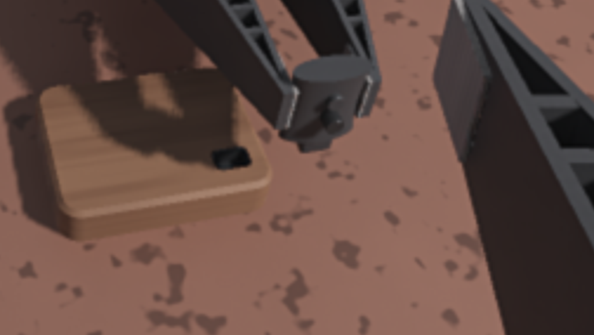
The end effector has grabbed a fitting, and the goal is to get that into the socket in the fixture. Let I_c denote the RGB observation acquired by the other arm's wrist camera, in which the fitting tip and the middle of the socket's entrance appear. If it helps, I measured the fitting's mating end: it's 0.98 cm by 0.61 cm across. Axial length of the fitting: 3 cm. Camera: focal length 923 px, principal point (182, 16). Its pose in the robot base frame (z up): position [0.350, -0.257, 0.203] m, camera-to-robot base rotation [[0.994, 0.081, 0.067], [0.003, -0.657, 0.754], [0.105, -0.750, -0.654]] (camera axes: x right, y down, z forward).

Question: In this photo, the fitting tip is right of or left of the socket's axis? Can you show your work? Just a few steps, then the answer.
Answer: Tip at (311, 144), socket at (231, 158)
Gap along the axis ≈ 23.1 mm
Pushed straight in, it lands at (296, 194)
Its miss has a component of 72.3 px right
Scale that way ≈ 3.31 px/mm
Offset = 72.3 / 3.31 = 21.8 mm
Final answer: Right
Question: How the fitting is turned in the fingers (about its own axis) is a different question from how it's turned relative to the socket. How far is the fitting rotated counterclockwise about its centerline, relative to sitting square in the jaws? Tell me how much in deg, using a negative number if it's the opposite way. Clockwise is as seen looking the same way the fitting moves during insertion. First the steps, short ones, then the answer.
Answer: Across its tip, its midline runs from (296, 146) to (326, 141)
Square in the fingers, that would run from (296, 146) to (326, 141)
So it's rolled about 0°
Final answer: 0
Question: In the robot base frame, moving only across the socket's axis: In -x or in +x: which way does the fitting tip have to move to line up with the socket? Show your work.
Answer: Move right ≈ -21.9 mm, along [0.97, -0.25, 0.00]
Move away from the camera ≈ 7.1 mm, along [0.25, 0.97, 0.00]
x: -21.9 × 0.97 + 7.1 × 0.25 = -19.5 mm
Final answer: -x
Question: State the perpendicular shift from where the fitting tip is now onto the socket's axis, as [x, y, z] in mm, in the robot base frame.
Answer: [-19.4, 12.4, 0.0]
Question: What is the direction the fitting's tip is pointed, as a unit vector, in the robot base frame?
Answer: [0.01, 0.00, -1.00]
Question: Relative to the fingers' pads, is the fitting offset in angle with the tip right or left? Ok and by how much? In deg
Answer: Right, 1 degree
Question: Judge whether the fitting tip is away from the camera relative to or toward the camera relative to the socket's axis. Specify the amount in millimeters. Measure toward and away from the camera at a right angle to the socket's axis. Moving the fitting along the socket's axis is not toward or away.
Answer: Toward, 7.1 mm
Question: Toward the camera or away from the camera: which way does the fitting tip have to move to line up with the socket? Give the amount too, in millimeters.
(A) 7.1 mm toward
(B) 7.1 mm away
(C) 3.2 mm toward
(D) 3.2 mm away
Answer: B
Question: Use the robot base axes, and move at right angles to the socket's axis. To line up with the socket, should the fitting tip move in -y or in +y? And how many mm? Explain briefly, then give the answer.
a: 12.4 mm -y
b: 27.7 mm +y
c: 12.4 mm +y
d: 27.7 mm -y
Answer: Move right ≈ -21.9 mm, along [0.97, -0.25, 0.00]
Move away from the camera ≈ 7.1 mm, along [0.25, 0.97, 0.00]
y: -21.9 × -0.25 + 7.1 × 0.97 = 12.4 mm
Final answer: c
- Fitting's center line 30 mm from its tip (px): (333, 68)
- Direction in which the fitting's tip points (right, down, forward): [-0.09, 0.75, 0.65]
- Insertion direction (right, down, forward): [-0.11, 0.75, 0.65]
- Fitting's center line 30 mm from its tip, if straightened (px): (334, 68)
